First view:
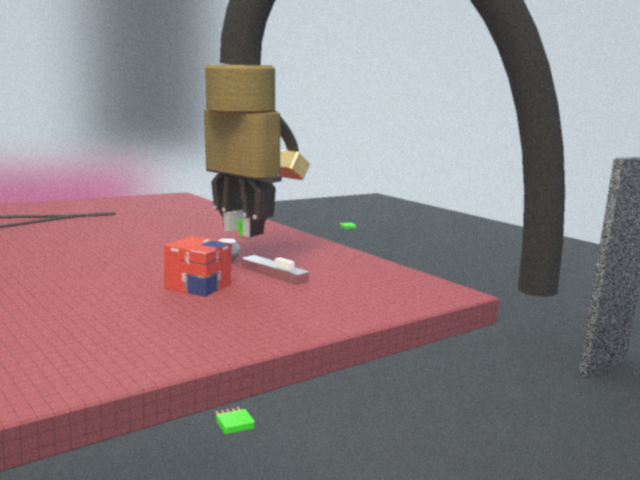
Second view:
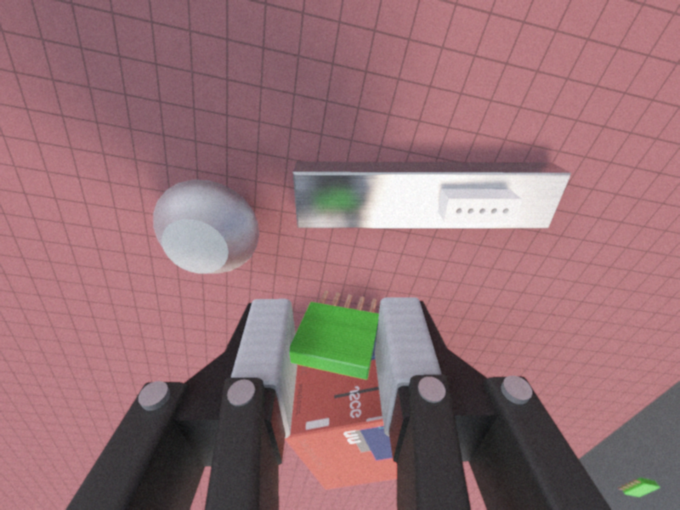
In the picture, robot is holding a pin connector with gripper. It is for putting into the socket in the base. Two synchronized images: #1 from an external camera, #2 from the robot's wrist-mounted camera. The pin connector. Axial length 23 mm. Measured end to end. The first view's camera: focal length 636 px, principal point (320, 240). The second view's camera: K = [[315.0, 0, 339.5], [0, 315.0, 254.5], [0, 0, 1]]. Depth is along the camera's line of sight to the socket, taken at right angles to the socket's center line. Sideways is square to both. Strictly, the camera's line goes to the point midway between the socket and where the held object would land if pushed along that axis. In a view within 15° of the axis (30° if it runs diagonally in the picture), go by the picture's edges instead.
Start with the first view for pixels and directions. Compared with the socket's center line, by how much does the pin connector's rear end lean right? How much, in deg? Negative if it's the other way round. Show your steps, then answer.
Tip at (247, 240)
10 mm back along its center line: (246, 232)
If it were straight, that would be at (247, 232)
The difference has a component of 1.9 px left
At about 0.92 px/mm, that's 1.9 / 0.92 = 2.1 mm
Its rear end leans asin(2.1 / 10) = 12° that way, so its tip points right
=> -12

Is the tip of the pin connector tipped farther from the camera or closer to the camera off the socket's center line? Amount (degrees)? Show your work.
If it were straight, the pin connector would be seen about 76° from end-on
It's seen about 86° from end-on
Its rear end leans 86 - 76 = 10° farther from the camera, so its tip points closer to the camera
=> 10° closer

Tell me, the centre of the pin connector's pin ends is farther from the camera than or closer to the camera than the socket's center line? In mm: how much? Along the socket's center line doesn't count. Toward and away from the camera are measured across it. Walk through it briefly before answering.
The first view: tip at (247, 240), socket at (284, 260)
The second view: tip at (350, 296), socket at (482, 211)
Let g be the gap along the axis, d the offset away from the first view's camera, and s the offset to the right in the first view
s ≈ -41.0 mm
In the first view it looks 19.6 mm out along the axis: 0.96 g + 0.26 d + 0.01 s = 19.6
In the second view it looks -4.0 mm out along the axis: 0.58 g - 0.81 d + 0.04 s = -4.0
Solving: g = 16.8 mm, d = 14.9 mm
=> 14.9 mm farther
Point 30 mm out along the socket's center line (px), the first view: (285, 233)
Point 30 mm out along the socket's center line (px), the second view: (537, 271)
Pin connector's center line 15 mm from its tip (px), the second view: (336, 337)
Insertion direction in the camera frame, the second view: [-0.02, -0.55, 0.83]
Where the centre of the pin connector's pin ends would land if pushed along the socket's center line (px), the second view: (347, 262)
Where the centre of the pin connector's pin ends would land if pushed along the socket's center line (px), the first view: (247, 255)
